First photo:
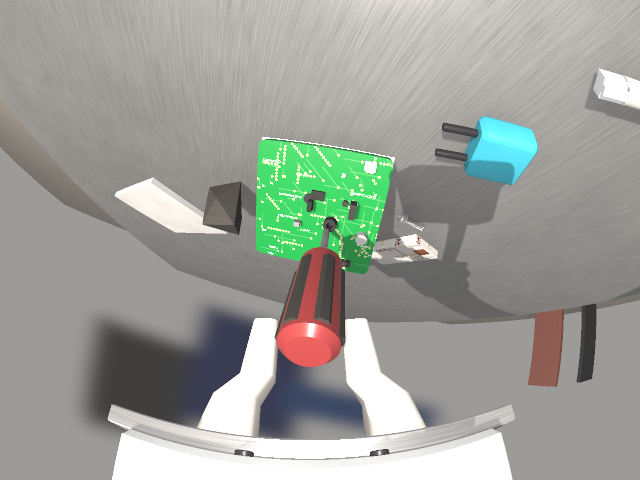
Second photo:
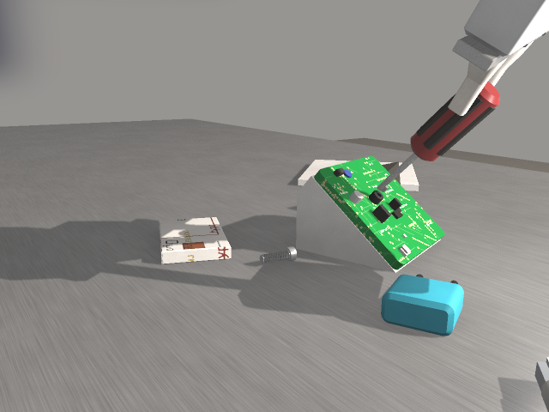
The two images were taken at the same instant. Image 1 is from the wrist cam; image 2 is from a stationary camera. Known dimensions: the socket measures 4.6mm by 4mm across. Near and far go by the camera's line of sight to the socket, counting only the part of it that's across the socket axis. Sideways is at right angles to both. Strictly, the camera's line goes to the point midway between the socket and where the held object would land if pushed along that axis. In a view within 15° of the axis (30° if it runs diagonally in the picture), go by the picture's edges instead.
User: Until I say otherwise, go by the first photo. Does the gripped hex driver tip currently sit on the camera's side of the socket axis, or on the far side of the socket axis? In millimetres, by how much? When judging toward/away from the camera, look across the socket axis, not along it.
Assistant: far side, 3 mm
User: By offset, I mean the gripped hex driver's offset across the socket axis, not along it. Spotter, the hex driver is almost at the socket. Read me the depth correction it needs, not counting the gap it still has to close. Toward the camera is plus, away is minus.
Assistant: +3 mm
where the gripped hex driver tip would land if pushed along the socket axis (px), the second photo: [376, 191]
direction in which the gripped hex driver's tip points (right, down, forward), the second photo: [-0.51, 0.56, 0.65]
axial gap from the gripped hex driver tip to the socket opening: 2 mm
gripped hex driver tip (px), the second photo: [378, 188]
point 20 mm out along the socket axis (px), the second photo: [397, 174]
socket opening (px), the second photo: [379, 194]
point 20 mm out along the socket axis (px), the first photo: [323, 241]
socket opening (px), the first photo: [329, 226]
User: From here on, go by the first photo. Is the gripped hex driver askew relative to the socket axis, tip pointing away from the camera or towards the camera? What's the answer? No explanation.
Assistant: away
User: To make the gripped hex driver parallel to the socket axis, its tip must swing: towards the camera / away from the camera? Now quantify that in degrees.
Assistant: towards, 5°
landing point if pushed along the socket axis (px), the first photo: [326, 229]
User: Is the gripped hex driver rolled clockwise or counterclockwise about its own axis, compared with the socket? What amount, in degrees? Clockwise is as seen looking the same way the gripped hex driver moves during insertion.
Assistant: Unclear from this view: probably between 8° clockwise and 32° counterclockwise. I'd look again from closer, or from another side.
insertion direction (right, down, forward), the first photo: [0.18, -0.47, 0.86]
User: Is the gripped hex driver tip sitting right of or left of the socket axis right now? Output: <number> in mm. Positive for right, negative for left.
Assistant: -1
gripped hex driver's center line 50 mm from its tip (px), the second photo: [429, 142]
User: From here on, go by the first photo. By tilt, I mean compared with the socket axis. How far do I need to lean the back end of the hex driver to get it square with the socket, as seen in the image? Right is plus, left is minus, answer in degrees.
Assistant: -5°
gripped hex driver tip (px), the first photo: [326, 231]
